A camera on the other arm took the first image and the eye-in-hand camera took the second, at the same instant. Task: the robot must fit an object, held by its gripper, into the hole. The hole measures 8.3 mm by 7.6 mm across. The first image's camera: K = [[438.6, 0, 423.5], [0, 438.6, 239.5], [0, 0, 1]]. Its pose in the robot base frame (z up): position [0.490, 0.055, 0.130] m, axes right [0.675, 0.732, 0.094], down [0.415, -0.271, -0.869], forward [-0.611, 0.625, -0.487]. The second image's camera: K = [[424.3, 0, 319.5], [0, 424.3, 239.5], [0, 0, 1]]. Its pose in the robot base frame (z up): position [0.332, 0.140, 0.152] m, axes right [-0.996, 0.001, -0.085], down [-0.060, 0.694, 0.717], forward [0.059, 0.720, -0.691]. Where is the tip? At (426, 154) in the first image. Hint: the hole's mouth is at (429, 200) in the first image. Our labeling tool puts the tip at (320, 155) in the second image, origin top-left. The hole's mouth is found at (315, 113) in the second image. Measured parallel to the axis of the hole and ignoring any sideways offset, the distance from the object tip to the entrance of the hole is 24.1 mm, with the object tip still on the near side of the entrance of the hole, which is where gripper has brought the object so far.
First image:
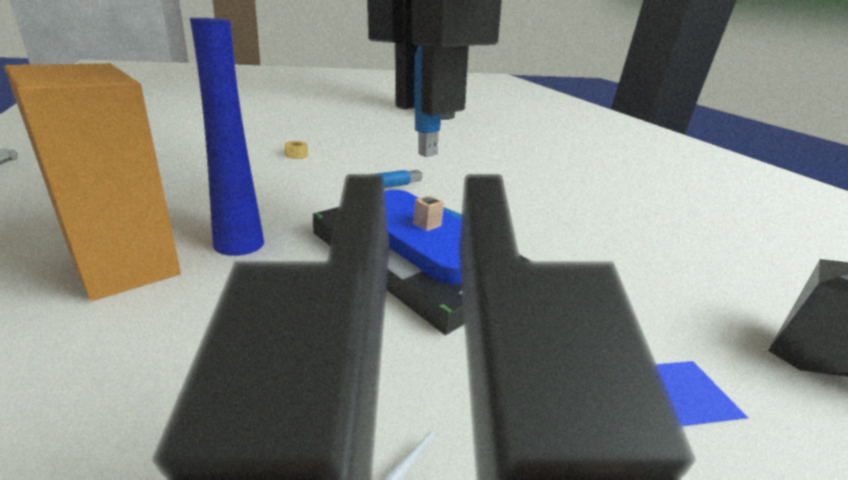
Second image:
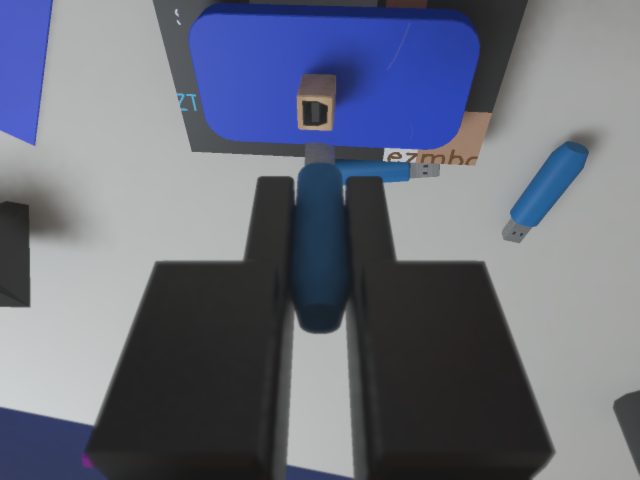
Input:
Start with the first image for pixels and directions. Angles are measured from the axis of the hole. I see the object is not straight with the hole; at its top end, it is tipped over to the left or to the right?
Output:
It is tipped to the left.
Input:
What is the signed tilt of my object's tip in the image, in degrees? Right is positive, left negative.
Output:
4°
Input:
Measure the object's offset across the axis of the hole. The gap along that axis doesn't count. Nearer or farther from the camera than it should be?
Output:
farther
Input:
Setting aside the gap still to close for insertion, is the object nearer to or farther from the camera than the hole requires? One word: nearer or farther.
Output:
farther
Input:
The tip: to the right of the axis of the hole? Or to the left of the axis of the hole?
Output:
left
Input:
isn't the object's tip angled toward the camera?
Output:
yes
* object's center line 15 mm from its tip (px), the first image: (427, 124)
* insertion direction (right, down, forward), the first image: [-0.09, 0.87, 0.49]
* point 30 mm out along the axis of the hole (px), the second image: (304, 174)
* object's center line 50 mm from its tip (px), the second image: (320, 315)
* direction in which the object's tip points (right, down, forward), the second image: [0.00, -0.70, 0.71]
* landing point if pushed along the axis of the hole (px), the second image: (326, 108)
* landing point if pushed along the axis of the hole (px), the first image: (422, 198)
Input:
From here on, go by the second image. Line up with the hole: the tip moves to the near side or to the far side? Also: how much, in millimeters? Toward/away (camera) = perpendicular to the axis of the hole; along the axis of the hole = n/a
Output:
far side, 2.4 mm
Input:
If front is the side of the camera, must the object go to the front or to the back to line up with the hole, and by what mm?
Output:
To the back, 2.4 mm.
